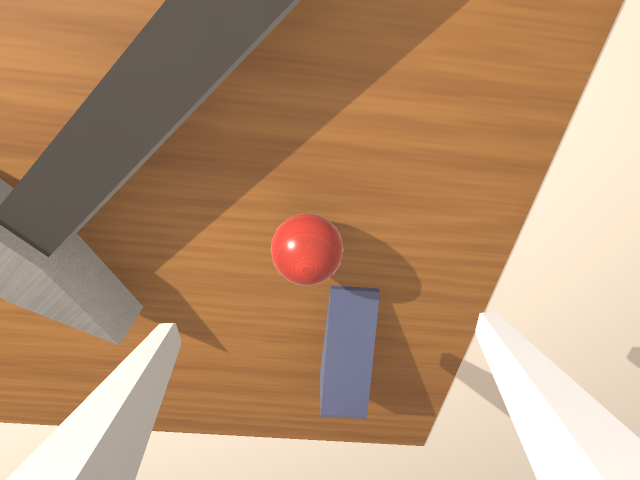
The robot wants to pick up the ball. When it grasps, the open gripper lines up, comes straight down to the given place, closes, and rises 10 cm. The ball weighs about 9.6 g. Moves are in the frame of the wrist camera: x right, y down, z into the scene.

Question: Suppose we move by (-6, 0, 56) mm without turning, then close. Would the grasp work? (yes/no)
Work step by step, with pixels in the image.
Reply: Open fingertips: (212, 301) and (411, 295)
Their height above the table: 18 mm
Way in: clear.
Between the pads: nothing. They close 5 mm to the side of it.
Answer: no
